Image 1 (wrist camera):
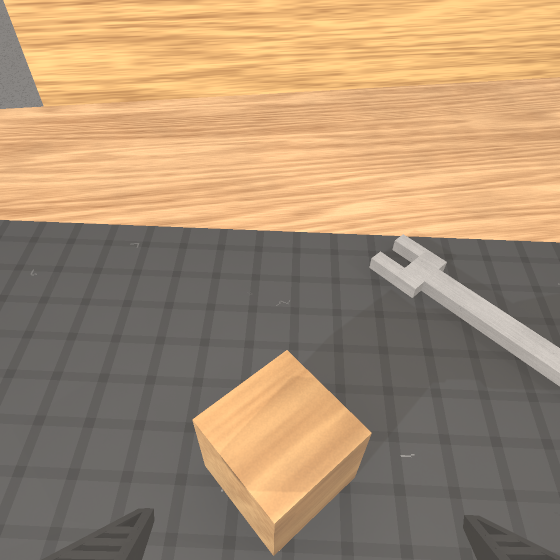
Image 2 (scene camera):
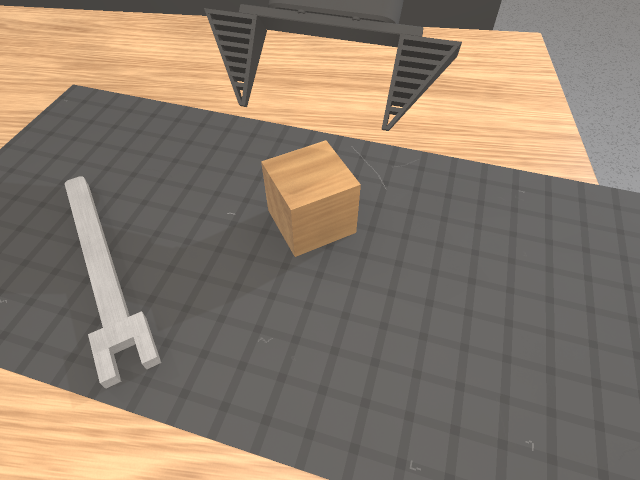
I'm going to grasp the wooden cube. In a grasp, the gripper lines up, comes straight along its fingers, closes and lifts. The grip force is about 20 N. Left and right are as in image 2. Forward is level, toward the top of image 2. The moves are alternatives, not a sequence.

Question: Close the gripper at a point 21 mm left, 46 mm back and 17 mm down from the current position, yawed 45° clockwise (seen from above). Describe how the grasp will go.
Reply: It's held firmly, and lifts cleanly.

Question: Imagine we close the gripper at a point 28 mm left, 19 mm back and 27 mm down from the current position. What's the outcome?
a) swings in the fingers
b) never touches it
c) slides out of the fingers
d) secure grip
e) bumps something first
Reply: e

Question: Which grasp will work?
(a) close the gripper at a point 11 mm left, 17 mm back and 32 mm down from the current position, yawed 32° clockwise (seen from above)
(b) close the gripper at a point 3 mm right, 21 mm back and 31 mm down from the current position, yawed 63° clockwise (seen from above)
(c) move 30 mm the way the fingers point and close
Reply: (b)

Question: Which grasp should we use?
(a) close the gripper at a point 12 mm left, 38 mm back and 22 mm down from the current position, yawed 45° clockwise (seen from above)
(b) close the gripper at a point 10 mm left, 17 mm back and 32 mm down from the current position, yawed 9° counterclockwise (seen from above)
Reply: (a)

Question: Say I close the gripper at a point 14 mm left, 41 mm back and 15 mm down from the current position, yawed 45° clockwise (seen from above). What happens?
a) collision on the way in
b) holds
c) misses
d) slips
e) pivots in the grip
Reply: b

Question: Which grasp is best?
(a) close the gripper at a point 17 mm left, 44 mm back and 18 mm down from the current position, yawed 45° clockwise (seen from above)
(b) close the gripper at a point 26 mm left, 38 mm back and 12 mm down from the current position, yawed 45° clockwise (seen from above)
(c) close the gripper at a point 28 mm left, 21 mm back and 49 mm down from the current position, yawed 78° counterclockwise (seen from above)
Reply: (a)

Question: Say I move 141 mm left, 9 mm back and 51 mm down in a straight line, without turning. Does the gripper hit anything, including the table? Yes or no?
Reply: Yes

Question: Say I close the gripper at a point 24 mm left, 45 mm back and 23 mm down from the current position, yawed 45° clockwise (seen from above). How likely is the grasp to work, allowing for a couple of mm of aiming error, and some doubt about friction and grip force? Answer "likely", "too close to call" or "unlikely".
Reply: likely

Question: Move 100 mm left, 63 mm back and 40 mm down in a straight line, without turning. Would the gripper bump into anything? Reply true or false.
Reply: true

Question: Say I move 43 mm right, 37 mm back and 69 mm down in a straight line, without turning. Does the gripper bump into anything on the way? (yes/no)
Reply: yes
